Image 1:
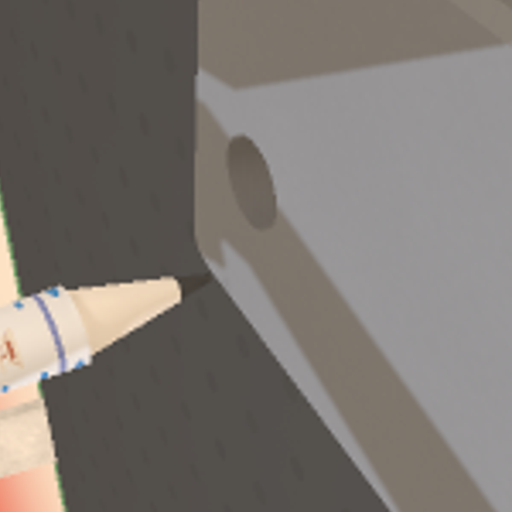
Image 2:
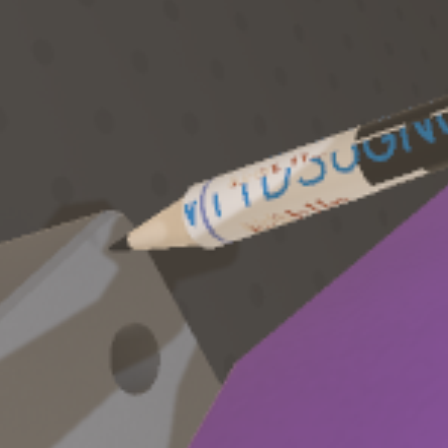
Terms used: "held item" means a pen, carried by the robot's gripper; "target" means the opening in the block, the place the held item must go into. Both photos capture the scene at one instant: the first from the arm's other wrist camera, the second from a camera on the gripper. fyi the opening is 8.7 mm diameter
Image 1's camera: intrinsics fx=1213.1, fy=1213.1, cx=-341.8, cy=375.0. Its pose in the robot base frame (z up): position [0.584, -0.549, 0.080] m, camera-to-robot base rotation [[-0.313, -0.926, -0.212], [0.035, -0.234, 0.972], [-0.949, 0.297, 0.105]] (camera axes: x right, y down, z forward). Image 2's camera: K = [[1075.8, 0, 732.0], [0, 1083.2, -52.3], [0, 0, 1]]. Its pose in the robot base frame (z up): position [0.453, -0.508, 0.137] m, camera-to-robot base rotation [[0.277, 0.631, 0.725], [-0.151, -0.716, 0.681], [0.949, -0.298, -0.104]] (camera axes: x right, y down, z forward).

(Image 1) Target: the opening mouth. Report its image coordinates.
(251, 183)

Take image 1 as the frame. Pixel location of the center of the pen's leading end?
(210, 277)

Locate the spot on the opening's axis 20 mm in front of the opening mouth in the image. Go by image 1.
(22, 255)

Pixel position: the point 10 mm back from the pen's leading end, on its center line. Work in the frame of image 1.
(107, 313)

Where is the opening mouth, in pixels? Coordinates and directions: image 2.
(135, 358)

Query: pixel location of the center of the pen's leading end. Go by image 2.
(111, 248)

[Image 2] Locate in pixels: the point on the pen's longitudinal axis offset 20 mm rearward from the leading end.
(253, 199)

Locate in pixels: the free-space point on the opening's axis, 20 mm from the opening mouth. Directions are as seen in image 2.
(281, 315)

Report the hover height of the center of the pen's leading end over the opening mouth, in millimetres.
1.6 mm

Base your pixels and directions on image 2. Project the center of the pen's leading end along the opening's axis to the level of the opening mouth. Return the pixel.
(100, 252)

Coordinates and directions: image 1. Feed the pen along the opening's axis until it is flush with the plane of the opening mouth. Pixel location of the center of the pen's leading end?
(226, 272)

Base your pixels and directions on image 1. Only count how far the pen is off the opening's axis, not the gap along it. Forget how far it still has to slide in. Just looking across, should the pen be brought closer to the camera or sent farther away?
closer

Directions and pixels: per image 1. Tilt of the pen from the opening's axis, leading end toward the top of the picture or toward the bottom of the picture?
up

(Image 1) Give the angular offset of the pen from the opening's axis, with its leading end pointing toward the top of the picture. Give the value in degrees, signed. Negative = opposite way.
2

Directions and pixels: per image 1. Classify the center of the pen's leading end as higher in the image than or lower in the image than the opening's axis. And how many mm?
lower, 7.0 mm

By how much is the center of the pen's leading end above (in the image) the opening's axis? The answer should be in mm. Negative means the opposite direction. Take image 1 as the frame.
-7.0
